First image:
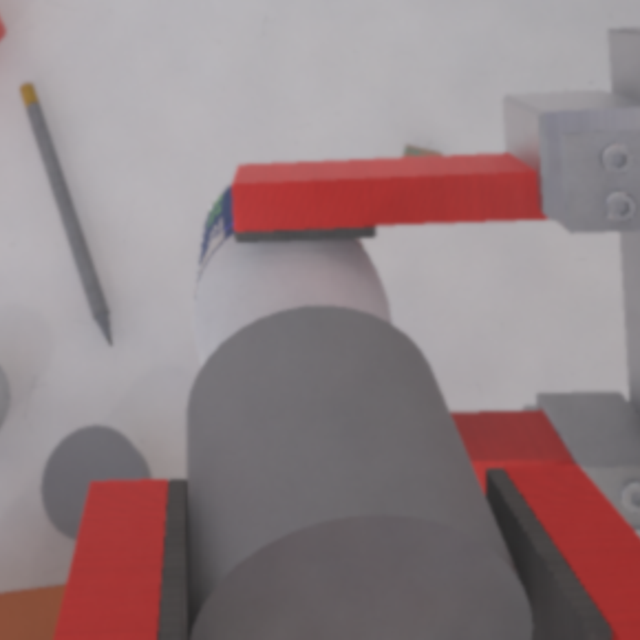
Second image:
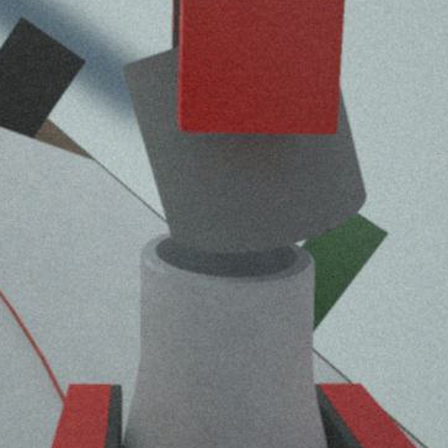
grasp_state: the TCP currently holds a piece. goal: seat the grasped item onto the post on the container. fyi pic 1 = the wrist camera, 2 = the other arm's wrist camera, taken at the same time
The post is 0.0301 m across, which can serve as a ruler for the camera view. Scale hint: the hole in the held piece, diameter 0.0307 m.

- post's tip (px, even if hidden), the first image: (313, 435)
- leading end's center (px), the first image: (312, 412)
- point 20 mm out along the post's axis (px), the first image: (329, 524)
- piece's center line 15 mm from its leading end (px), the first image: (332, 509)
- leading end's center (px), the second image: (262, 209)
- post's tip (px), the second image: (224, 250)
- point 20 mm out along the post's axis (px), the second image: (225, 138)
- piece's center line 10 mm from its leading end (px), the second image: (248, 156)
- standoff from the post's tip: 7.2 mm
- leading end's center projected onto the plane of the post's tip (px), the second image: (262, 249)
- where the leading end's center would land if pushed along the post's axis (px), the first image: (307, 387)

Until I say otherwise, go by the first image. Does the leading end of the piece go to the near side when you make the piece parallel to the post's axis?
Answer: no

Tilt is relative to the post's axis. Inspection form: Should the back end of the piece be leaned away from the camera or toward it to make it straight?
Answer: The back end should be leaned 16° toward the camera.

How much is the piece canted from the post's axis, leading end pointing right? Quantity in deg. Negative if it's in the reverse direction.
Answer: 0

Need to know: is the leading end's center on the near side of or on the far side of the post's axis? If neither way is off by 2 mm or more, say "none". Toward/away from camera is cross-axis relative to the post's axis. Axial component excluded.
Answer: near side

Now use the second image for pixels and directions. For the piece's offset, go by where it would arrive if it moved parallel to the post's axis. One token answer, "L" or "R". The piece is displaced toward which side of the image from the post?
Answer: R

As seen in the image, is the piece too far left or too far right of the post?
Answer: Too far right
